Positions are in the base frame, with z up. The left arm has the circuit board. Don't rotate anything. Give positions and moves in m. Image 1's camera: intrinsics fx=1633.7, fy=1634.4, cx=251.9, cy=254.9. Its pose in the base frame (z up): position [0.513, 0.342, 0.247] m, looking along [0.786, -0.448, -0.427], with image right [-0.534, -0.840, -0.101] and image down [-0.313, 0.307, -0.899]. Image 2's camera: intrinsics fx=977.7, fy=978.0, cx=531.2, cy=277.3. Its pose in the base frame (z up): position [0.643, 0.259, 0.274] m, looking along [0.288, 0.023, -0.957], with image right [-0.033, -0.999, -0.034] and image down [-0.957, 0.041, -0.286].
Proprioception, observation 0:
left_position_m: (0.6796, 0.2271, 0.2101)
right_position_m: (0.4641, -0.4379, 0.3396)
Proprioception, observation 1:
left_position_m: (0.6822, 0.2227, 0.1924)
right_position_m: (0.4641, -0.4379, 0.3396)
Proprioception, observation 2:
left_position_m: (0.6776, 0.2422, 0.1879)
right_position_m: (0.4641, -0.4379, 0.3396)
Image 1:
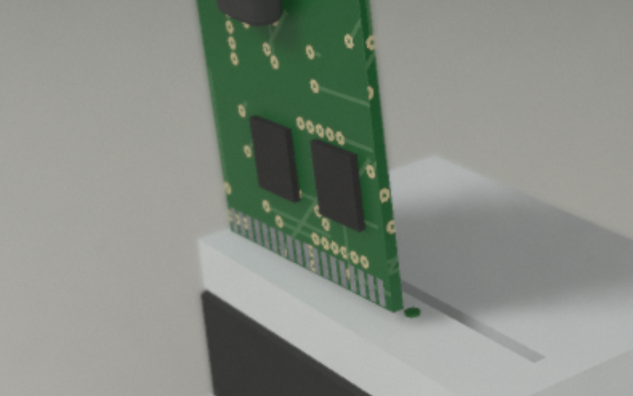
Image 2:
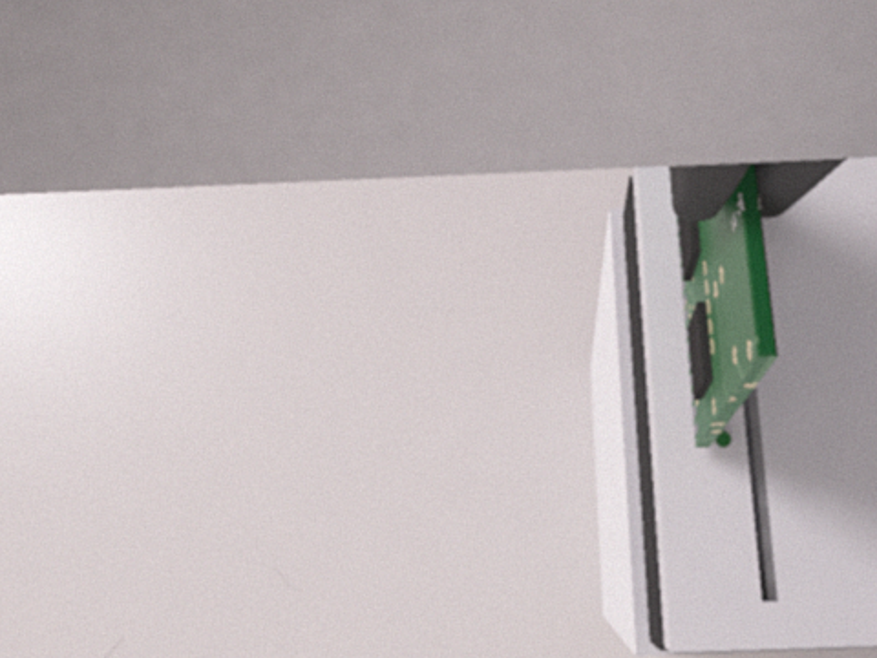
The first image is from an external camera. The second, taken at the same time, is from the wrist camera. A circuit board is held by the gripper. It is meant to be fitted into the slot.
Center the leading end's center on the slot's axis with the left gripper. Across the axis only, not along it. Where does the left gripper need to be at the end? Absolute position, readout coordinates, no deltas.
(0.6600, 0.2356, 0.1879)

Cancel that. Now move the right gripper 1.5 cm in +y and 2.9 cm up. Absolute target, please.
(0.4641, -0.4229, 0.3686)
